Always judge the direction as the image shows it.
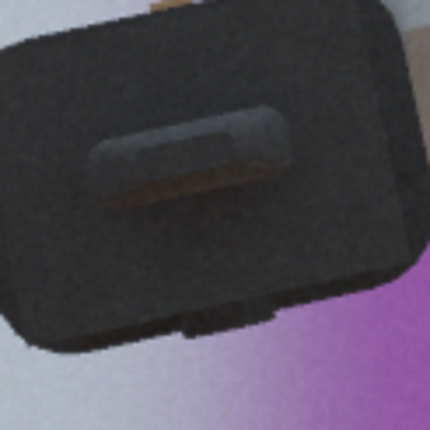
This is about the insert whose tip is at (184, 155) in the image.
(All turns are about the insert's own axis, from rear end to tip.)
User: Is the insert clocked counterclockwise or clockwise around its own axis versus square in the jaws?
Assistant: Clockwise

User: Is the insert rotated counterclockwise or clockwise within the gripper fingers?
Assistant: Clockwise
